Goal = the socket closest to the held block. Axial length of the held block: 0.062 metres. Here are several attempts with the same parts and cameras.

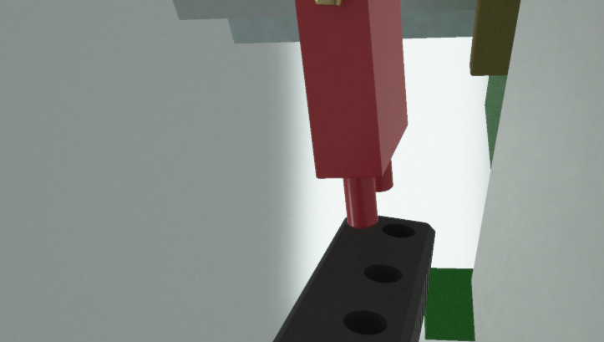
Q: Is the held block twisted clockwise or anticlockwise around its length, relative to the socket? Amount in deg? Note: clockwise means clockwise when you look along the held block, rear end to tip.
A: 0 degrees
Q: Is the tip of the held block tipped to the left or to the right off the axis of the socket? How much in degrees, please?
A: 10 degrees right
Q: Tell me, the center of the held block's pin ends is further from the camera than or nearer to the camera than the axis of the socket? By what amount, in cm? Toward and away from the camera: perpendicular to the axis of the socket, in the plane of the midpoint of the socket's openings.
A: 1.32 cm further
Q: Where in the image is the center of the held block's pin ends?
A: (372, 204)
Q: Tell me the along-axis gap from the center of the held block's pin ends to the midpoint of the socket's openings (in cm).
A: 0.56

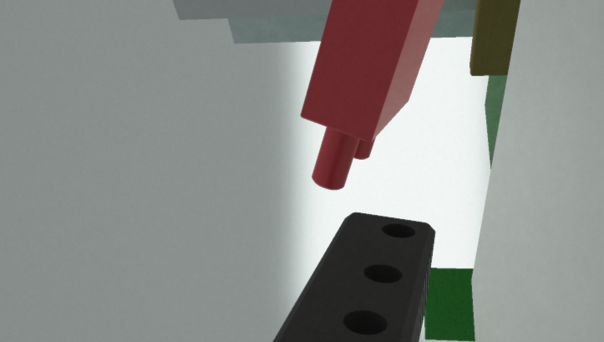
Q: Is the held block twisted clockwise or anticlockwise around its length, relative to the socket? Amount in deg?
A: 2 degrees clockwise
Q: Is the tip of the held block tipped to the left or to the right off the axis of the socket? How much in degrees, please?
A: 13 degrees left
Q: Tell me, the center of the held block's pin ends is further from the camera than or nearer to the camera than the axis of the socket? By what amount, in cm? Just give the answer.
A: 0.14 cm further
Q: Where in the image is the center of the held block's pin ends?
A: (342, 167)
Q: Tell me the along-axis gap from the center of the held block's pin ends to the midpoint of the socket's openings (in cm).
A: 1.87

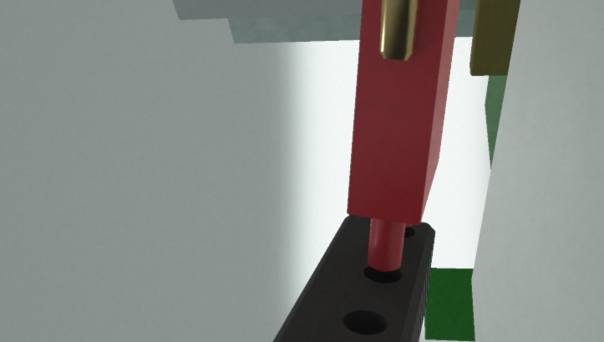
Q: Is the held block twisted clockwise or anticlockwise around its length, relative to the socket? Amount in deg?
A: 0 degrees
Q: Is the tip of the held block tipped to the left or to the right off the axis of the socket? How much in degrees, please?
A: 0 degrees
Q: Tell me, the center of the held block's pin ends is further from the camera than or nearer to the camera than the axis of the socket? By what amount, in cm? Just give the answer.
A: 0.00 cm
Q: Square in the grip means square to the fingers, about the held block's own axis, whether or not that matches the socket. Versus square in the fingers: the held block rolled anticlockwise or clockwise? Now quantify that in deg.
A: 0 degrees
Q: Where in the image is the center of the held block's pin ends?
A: (392, 242)
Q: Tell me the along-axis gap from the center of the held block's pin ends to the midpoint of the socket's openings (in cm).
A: 0.20
